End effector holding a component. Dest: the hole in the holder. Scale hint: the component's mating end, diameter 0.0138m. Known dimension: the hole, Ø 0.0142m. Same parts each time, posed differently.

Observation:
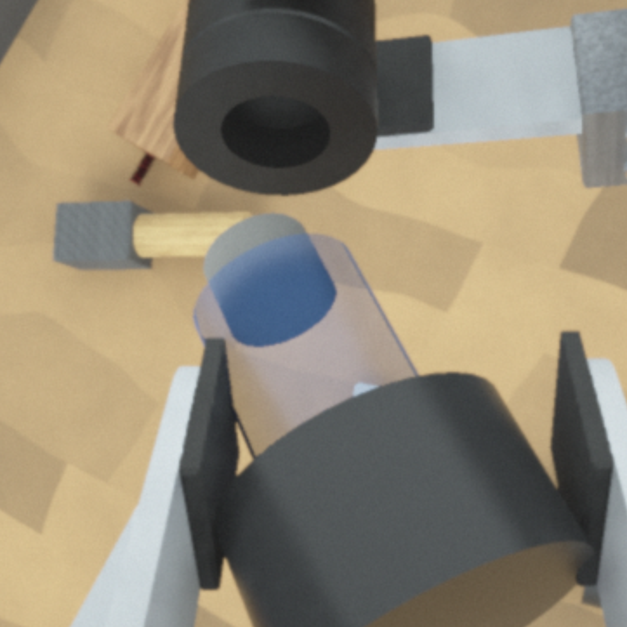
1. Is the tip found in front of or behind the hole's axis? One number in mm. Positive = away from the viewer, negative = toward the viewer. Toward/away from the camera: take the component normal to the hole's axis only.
5.1

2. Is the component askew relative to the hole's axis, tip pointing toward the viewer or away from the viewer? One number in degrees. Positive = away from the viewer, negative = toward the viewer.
4

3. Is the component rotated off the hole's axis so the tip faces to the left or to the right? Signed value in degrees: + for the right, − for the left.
-24

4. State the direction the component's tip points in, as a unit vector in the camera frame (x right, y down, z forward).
[-0.41, -0.74, 0.54]

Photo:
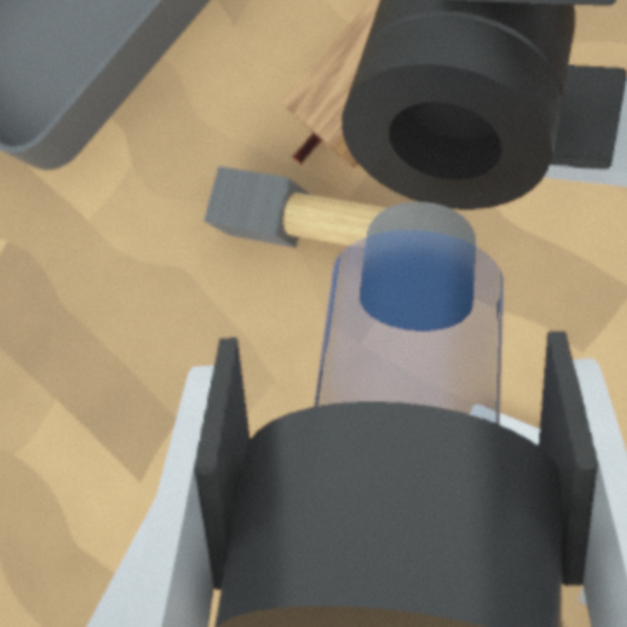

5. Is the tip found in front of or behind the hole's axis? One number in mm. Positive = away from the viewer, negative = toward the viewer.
8.1

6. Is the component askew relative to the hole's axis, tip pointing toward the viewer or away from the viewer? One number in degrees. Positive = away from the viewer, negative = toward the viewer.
1

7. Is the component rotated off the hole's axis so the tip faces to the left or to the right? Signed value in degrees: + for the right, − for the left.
-8

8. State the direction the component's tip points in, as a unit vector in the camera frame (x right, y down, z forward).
[0.11, -0.82, 0.57]

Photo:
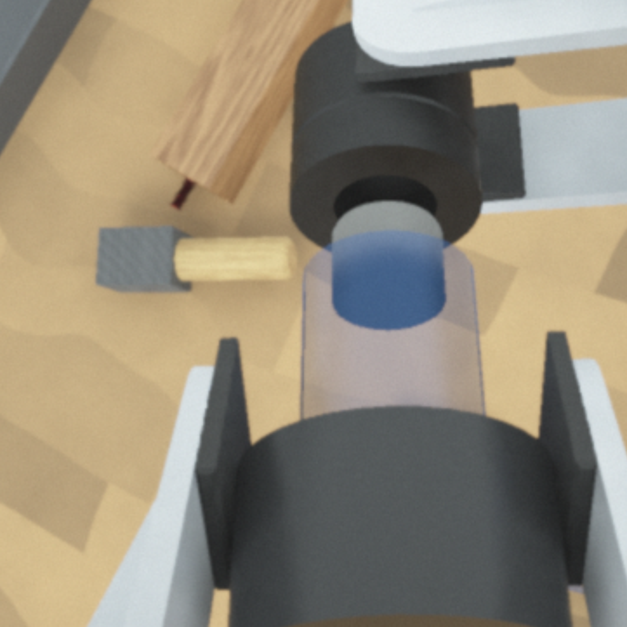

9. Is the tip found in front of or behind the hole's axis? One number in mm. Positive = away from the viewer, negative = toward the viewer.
-7.5

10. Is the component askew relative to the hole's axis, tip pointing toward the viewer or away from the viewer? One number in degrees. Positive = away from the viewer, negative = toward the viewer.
0

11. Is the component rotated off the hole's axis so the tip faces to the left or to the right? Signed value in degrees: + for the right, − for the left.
0

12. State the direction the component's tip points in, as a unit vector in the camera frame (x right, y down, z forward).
[-0.01, -0.82, 0.57]

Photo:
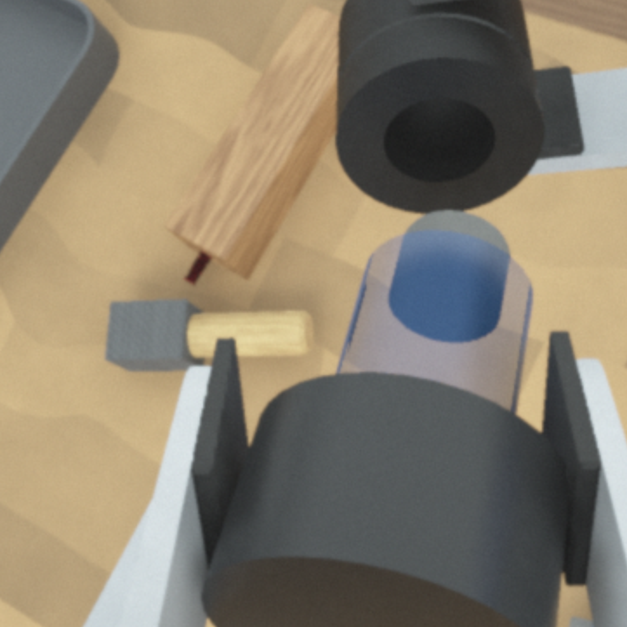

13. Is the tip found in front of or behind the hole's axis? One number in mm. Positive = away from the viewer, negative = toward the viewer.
9.3

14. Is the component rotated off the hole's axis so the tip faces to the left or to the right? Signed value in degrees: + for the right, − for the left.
12

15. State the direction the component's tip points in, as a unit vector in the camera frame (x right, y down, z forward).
[0.22, -0.74, 0.64]

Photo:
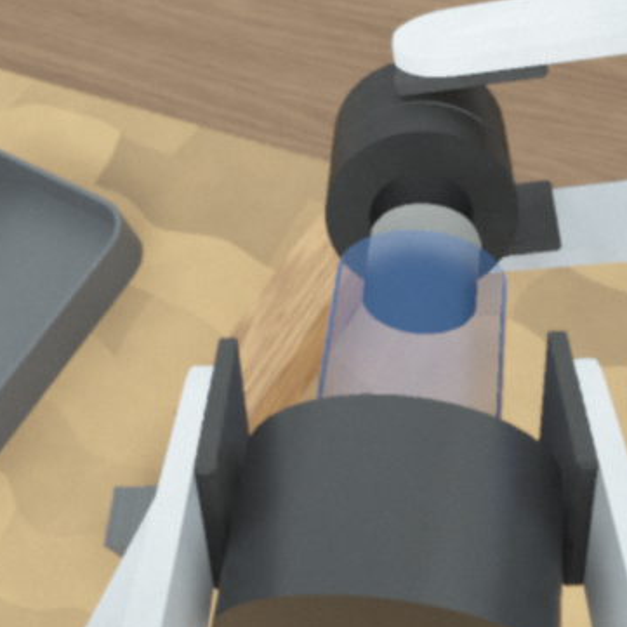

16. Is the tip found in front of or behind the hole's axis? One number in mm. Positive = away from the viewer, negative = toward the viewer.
-3.7

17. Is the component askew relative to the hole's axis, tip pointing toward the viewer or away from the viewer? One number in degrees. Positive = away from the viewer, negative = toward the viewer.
-19

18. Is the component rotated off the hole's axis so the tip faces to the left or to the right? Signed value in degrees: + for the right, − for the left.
6

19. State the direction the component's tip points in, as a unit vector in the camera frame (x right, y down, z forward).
[0.12, -0.80, 0.59]

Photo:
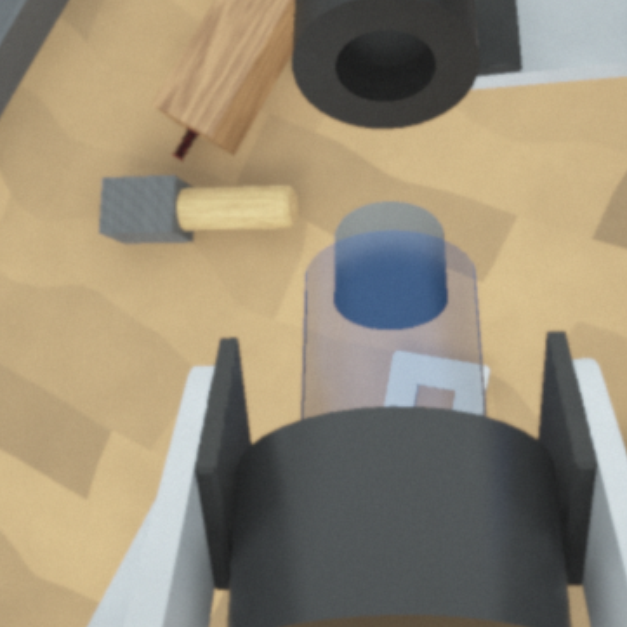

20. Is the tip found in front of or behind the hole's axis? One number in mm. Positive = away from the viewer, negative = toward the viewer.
0.0

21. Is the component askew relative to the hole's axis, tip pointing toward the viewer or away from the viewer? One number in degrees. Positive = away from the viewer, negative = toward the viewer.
0

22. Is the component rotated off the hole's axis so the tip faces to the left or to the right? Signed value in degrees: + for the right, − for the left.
0

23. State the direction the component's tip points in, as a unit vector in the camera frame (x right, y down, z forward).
[0.00, -0.83, 0.56]

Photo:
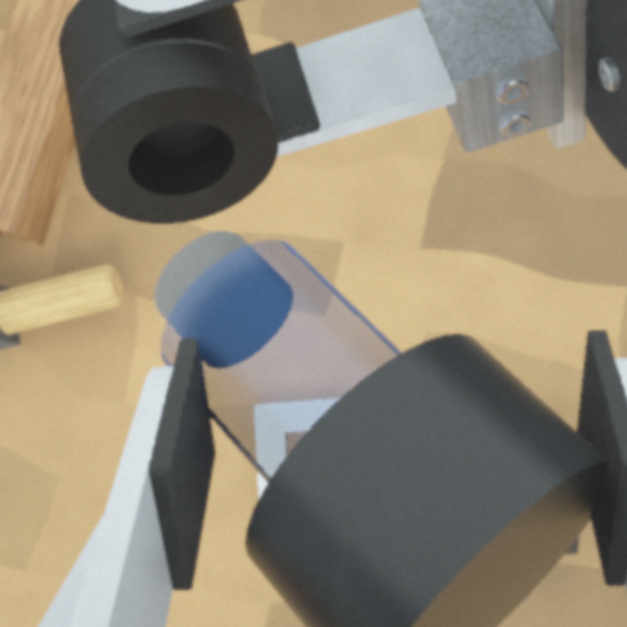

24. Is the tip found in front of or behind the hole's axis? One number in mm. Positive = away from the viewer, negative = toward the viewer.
0.9

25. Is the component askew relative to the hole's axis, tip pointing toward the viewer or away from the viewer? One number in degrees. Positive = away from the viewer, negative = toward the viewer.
1

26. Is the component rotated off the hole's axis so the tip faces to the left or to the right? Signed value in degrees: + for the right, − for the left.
-24

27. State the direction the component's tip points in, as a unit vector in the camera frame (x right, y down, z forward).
[-0.64, -0.60, 0.47]

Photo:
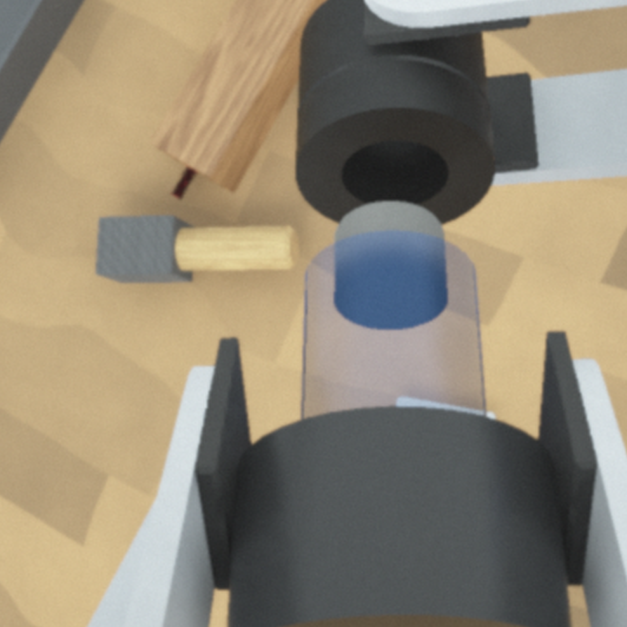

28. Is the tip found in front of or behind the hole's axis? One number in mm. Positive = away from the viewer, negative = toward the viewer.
-1.4

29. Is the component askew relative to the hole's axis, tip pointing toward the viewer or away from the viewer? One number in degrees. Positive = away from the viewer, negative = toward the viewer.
0

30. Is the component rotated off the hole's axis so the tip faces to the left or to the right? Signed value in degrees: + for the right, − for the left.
0

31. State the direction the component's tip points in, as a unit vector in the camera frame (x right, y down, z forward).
[0.00, -0.83, 0.56]
